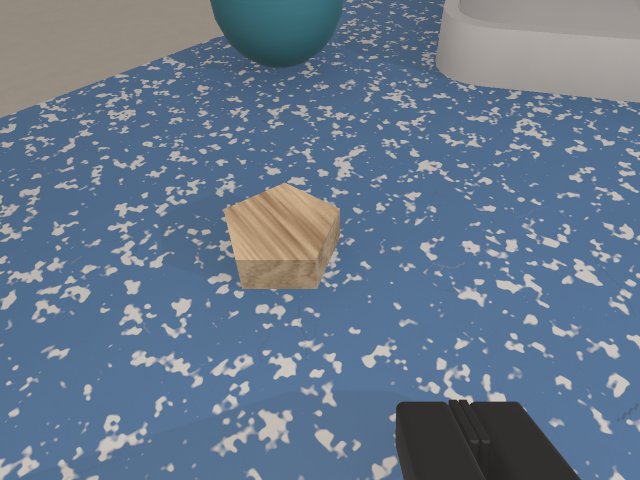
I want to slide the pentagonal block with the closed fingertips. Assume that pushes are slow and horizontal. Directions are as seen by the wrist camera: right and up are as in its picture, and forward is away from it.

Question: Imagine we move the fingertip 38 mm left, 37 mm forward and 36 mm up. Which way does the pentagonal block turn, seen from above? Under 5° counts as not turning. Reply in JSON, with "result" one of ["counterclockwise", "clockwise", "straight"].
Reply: {"result": "straight"}
